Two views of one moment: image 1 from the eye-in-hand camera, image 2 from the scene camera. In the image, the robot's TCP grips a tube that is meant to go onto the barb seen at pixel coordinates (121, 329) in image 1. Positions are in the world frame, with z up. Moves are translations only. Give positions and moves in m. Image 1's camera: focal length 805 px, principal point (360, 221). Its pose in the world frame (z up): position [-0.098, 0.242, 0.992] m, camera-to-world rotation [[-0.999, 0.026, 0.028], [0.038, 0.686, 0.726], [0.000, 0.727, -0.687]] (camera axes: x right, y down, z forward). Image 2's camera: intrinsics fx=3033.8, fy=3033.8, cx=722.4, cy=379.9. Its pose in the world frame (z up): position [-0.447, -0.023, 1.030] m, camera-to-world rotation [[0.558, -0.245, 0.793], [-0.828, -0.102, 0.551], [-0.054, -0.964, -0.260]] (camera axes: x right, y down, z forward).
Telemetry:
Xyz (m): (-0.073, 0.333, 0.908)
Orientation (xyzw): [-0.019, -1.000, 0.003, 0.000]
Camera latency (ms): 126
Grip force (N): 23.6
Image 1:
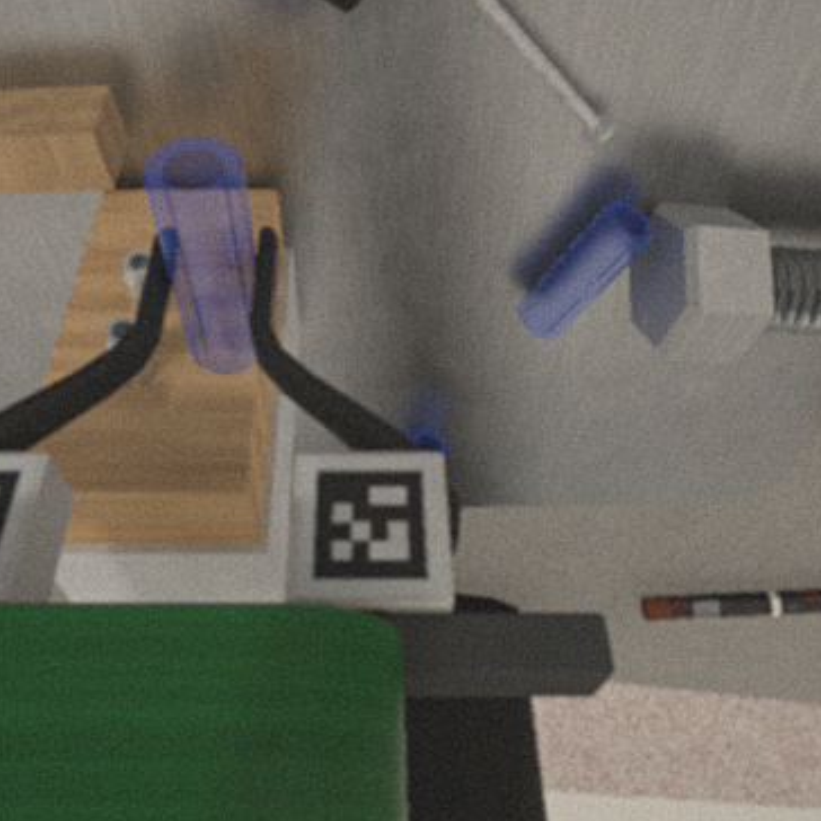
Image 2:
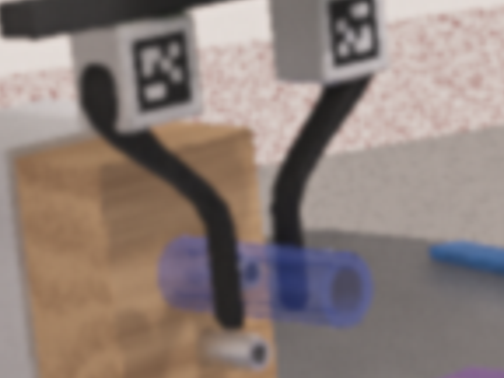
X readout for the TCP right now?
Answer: -0.073
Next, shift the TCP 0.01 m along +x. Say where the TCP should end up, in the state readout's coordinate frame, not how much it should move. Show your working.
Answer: Now at (-0.073, 0.333, 0.908)
Move by (0.010, 0.000, 0.000)
x: -0.073 + 0.010 = -0.063
y: 0.333 + 0.000 = 0.333
z: 0.908 + 0.000 = 0.908
Answer: (-0.063, 0.333, 0.908)
